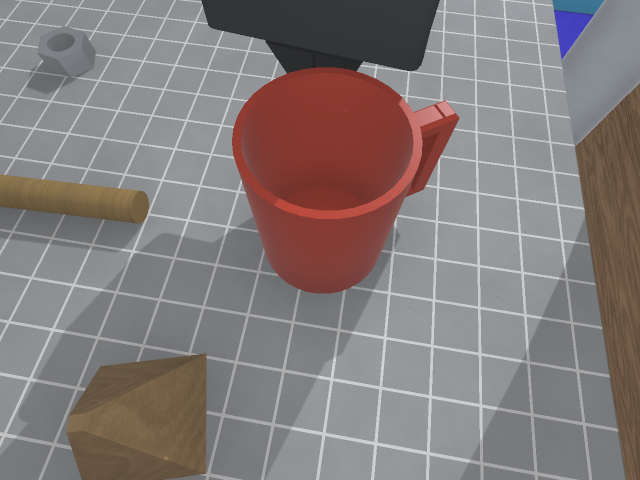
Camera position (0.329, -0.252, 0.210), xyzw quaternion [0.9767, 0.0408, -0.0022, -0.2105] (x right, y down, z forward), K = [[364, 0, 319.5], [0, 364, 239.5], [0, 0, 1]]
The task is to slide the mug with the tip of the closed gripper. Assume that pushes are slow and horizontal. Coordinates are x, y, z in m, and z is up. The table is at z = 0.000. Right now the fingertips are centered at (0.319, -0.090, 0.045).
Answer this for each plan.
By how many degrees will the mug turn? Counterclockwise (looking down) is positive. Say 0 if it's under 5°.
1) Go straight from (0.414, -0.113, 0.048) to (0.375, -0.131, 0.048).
0
